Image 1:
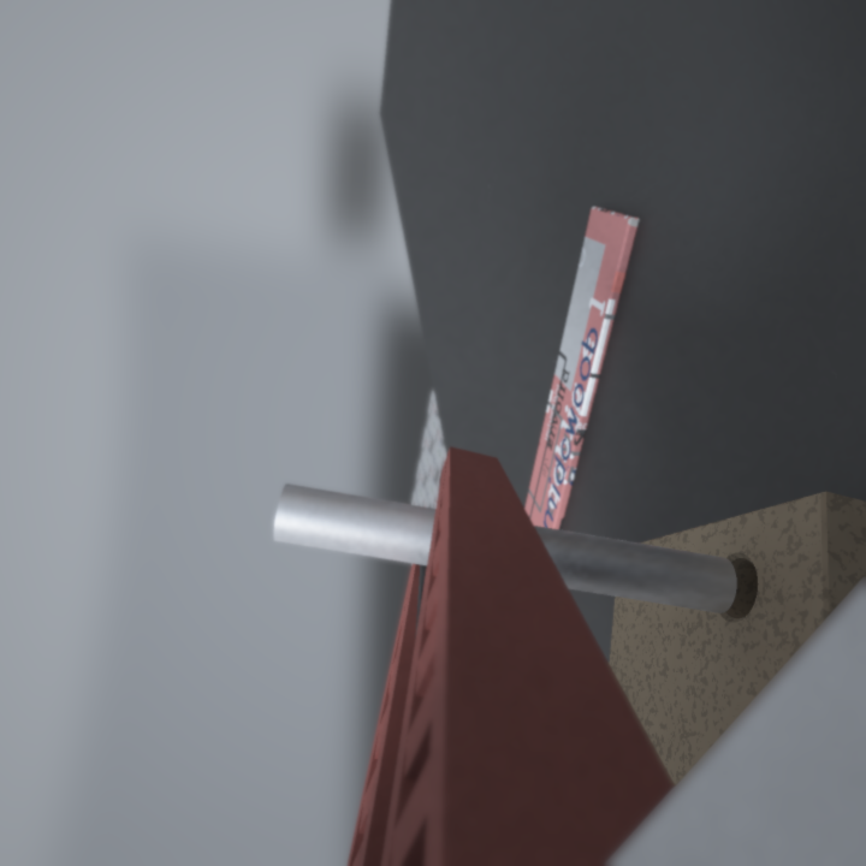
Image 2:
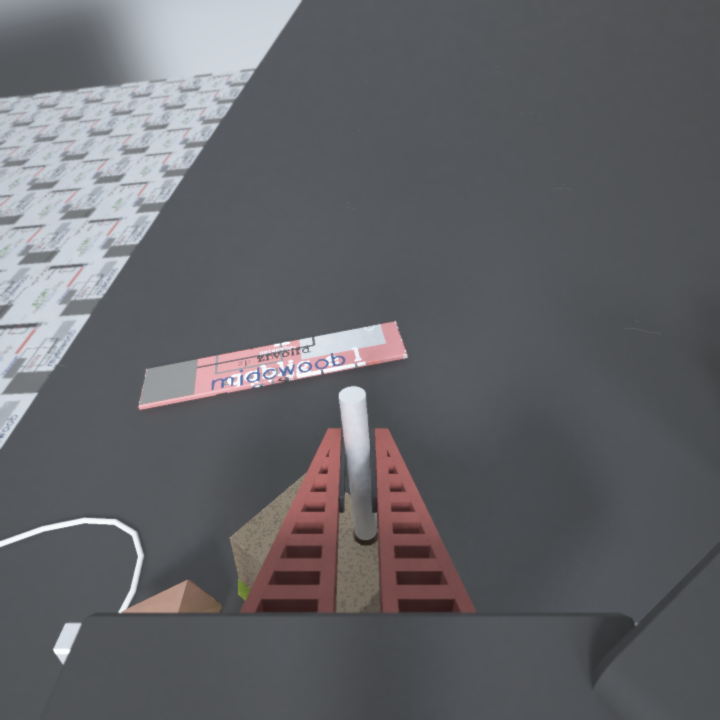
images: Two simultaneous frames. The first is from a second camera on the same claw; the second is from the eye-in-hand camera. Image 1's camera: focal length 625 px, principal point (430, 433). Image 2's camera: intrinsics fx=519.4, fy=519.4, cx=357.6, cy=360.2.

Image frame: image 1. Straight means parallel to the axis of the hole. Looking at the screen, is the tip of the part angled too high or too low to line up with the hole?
Too high
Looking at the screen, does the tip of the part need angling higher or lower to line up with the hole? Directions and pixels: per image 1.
Lower
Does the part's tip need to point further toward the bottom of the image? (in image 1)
Yes
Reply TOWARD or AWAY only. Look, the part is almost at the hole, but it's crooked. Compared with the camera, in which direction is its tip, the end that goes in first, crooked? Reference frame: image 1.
TOWARD
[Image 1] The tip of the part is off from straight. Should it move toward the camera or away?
away
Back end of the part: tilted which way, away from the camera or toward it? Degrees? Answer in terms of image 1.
Away from the camera, 3°
